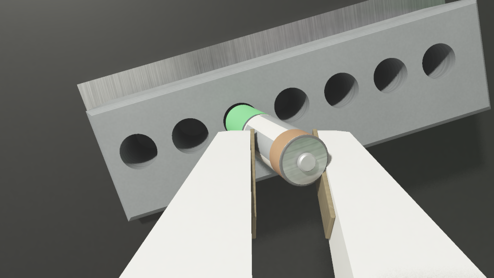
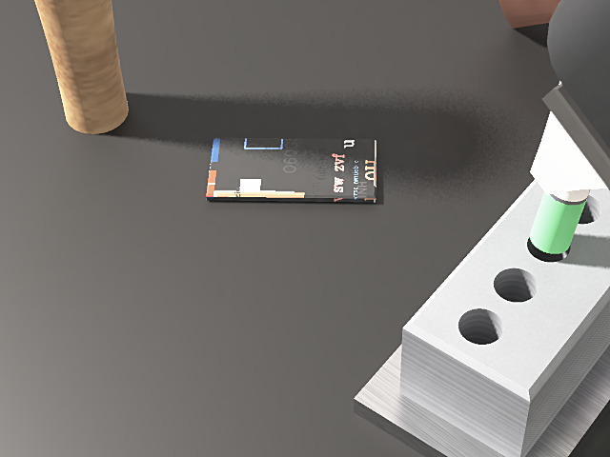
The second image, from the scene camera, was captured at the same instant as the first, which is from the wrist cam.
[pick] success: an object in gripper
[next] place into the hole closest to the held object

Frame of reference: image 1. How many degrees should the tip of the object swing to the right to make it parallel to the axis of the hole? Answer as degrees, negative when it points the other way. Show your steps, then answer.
Tip at (242, 121)
30 mm back along its center line: (278, 144)
If it were straight, that would be at (255, 143)
The difference has a component of 23.2 px to the right
At about 4.36 px/mm, that's 23.2 / 4.36 = 5.3 mm
Its rear end leans asin(5.3 / 30) = 10° that way, so its tip points to the left
Answer: 10

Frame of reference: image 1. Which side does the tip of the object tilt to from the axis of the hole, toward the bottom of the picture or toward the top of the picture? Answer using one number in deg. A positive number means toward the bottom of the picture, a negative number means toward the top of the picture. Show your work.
Tip at (242, 121)
30 mm back along its center line: (278, 144)
If it were straight, that would be at (255, 143)
The difference has a component of 2.3 px toward the bottom of the picture
At about 4.31 px/mm, that's 2.3 / 4.31 = 0.5 mm
Its rear end leans asin(0.5 / 30) = 1° that way, so its tip points toward the top of the picture
Answer: -1
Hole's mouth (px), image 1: (241, 120)
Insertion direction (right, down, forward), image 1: [-0.11, -0.21, 0.97]
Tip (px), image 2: (549, 240)
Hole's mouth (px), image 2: (548, 245)
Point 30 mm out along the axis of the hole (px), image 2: (562, 165)
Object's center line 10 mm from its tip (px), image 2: (559, 212)
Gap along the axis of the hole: 2.0 mm
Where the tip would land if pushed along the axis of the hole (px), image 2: (548, 245)
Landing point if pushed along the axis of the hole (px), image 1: (241, 120)
